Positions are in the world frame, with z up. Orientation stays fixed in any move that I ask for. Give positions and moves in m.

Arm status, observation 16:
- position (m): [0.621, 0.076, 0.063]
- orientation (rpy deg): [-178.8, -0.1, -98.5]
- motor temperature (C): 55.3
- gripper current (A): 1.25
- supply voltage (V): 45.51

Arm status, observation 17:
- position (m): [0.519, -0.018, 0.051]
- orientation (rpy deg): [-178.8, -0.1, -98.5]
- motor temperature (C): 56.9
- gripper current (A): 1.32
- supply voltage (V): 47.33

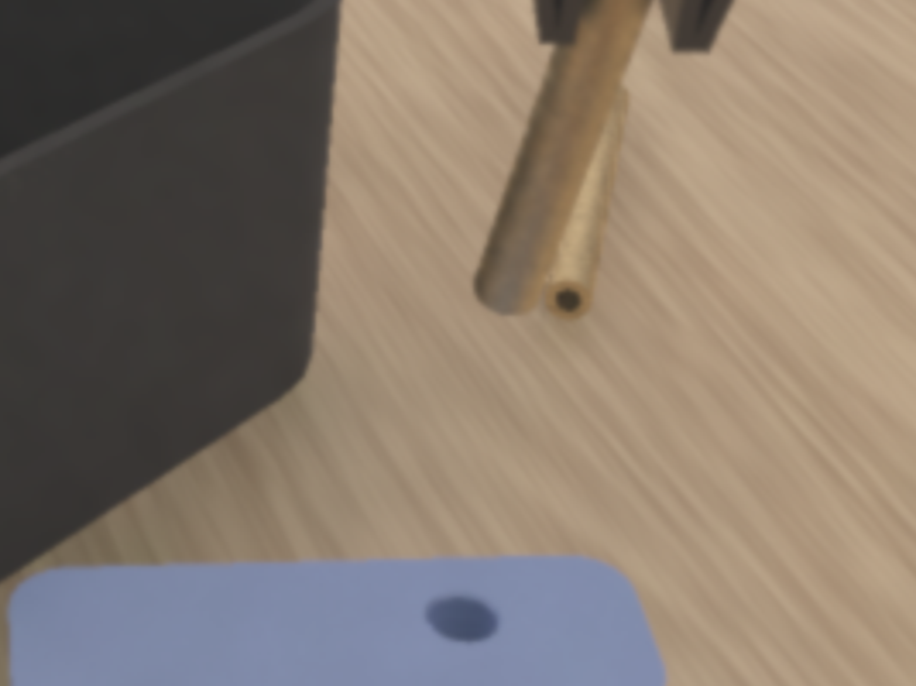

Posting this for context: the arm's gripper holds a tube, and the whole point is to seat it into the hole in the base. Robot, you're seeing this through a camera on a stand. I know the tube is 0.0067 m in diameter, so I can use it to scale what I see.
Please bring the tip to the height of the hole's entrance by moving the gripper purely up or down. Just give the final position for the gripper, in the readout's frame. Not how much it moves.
[0.519, -0.018, 0.021]
